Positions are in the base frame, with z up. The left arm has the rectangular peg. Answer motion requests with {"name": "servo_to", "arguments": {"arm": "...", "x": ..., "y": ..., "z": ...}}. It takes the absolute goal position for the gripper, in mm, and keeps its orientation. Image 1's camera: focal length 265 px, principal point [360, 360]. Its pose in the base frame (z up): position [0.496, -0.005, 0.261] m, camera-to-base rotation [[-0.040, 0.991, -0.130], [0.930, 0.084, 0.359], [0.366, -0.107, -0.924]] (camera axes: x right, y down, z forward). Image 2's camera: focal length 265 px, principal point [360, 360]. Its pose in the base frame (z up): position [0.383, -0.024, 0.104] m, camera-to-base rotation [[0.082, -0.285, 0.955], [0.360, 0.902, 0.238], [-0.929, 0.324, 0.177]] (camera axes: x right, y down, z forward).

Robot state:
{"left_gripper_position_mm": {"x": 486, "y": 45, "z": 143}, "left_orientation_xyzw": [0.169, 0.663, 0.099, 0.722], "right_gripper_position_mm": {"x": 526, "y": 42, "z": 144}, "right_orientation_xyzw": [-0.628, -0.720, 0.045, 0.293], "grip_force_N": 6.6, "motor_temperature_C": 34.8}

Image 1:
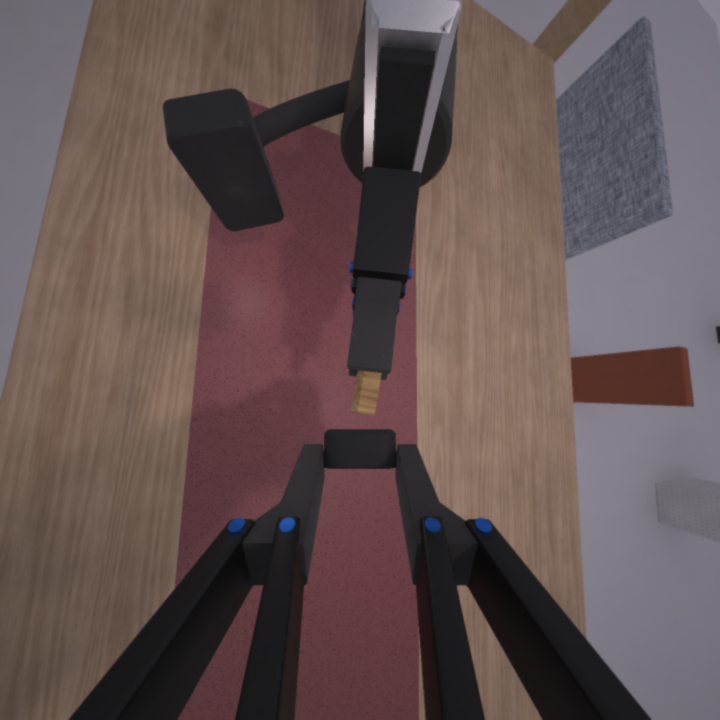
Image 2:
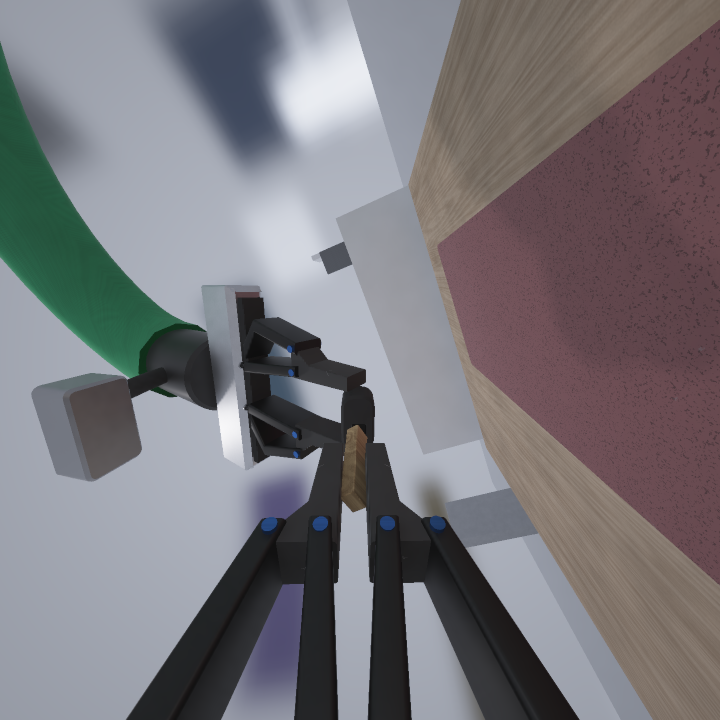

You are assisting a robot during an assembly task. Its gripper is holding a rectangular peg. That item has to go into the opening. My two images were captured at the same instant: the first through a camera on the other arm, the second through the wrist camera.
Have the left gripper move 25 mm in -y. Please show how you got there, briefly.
Now at {"x": 486, "y": 45, "z": 143}
Move by {"x": 0, "y": -25, "z": 0}
x: 486 + 0 = 486
y: 45 - 25 = 20
z: 143 + 0 = 143
Final answer: {"name": "servo_to", "arguments": {"arm": "left", "x": 486, "y": 20, "z": 143}}
